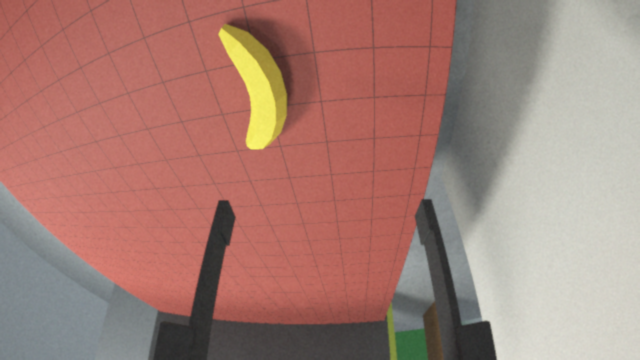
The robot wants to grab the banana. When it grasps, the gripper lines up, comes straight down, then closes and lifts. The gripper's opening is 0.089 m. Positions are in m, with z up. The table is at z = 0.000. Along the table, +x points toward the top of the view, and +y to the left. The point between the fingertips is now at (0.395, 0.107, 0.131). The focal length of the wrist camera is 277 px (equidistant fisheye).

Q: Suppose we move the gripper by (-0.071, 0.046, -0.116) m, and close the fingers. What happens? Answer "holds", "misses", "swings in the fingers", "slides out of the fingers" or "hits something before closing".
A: misses

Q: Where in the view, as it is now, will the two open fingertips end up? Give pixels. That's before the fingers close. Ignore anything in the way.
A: (230, 155) and (321, 153)

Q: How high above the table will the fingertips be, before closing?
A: 0.015 m
